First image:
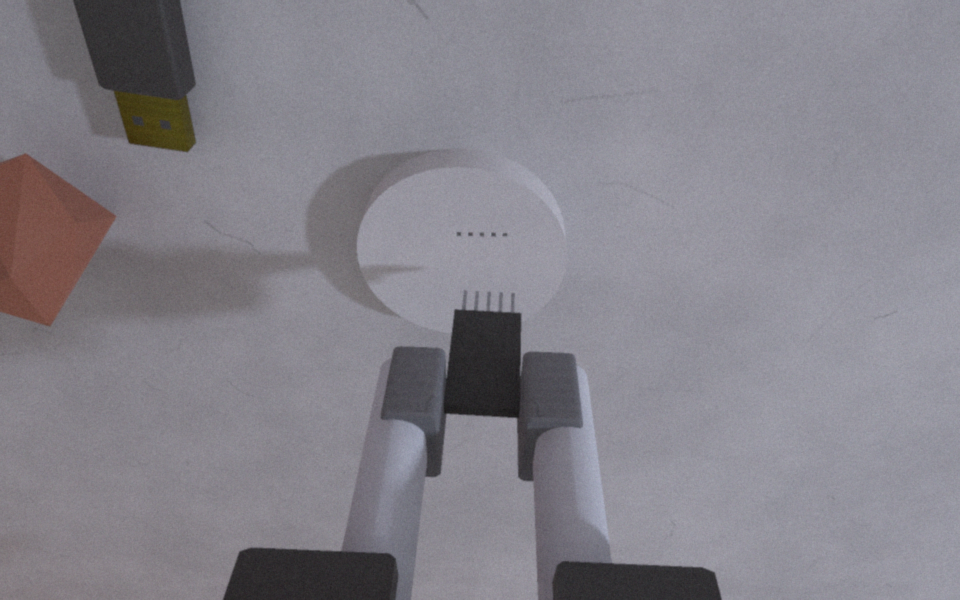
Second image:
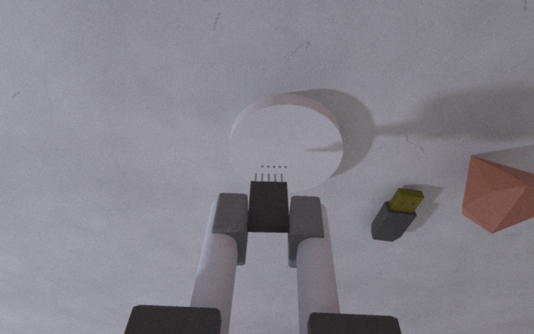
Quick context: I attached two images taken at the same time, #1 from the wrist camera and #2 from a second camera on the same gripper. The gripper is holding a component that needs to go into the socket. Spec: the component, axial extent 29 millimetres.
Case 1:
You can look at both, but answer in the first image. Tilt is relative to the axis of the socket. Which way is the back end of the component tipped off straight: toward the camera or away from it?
The back end is tipped away from the camera.
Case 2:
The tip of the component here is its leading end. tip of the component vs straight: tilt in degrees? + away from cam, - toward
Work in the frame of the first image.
-6°
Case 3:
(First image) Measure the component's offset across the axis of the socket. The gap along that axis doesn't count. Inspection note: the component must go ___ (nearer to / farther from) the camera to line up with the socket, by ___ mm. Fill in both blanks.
Nearer to, 7 mm
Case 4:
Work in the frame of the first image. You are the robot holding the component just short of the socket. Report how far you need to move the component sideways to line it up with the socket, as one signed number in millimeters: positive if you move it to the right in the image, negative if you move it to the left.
-2 mm
